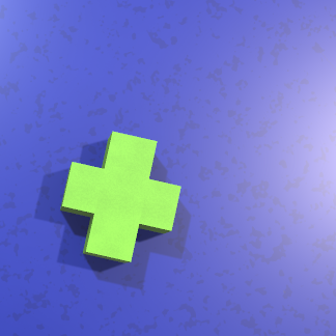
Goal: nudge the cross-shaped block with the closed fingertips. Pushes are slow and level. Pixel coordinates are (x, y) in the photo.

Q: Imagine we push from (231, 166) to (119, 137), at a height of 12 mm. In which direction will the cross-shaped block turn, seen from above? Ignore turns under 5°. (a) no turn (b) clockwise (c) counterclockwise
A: c
